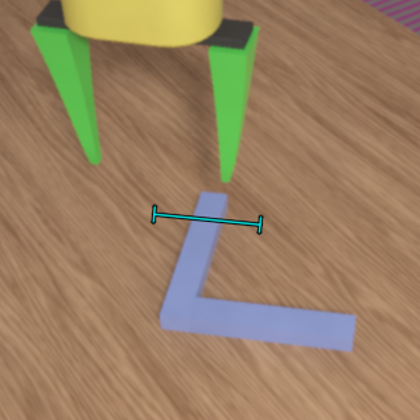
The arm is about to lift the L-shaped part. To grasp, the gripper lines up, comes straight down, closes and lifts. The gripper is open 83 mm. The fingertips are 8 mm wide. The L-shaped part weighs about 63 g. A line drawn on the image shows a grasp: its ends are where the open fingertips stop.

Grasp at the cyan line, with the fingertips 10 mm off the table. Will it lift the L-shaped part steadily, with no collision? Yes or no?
Yes
